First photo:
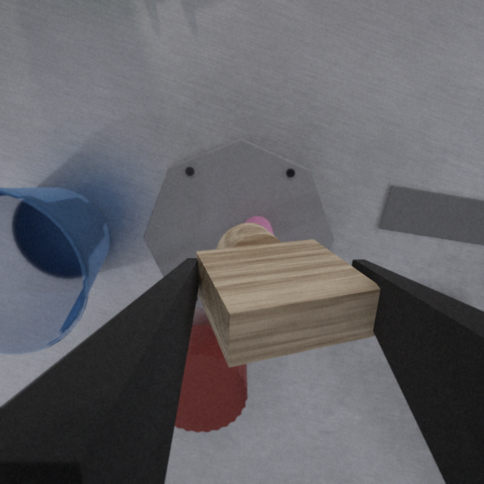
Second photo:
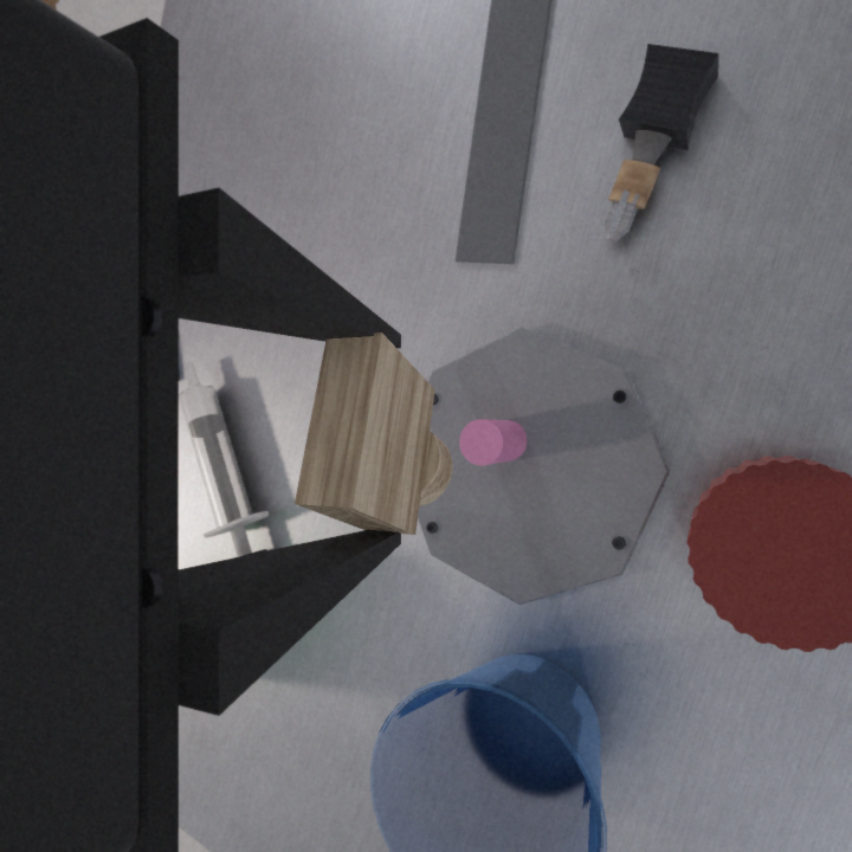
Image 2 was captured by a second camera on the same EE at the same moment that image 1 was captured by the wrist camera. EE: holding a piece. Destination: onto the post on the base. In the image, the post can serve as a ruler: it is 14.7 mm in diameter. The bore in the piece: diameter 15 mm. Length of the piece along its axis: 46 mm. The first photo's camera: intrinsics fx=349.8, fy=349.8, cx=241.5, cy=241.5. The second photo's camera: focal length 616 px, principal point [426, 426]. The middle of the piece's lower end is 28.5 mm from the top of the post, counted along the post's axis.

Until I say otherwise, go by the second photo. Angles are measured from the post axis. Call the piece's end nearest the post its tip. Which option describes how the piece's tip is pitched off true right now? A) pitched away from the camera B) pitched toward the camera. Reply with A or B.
A
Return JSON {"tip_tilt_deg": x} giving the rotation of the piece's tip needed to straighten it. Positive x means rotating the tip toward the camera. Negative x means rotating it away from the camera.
{"tip_tilt_deg": 6}
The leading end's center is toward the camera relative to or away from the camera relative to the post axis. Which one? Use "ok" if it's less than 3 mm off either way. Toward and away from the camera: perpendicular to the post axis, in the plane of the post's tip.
away
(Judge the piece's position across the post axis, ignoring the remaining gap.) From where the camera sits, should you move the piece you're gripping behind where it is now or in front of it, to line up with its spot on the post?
In front
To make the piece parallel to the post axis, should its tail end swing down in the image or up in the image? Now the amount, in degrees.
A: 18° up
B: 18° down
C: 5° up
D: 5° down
B
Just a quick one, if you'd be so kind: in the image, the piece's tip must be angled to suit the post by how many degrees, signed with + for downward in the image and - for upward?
-18°
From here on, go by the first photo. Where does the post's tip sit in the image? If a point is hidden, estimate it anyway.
[260, 247]
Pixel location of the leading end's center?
[245, 251]
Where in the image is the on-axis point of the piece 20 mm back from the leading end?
[267, 277]
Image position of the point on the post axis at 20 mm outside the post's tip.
[263, 265]
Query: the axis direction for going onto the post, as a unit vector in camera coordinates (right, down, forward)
[-0.01, -0.32, 0.95]
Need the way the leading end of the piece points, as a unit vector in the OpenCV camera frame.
[-0.32, -0.36, 0.88]
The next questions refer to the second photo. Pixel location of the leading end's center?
[416, 469]
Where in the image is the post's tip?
[480, 442]
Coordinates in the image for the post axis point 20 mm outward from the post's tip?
[456, 444]
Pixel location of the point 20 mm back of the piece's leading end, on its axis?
[387, 449]
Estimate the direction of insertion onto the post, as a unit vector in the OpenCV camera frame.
[0.42, 0.00, 0.91]
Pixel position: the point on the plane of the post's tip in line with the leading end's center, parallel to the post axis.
[455, 464]
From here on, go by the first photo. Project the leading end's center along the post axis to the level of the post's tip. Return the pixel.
[244, 228]
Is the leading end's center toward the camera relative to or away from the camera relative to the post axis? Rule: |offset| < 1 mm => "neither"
toward
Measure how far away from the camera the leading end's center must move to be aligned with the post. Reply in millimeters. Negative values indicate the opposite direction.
10
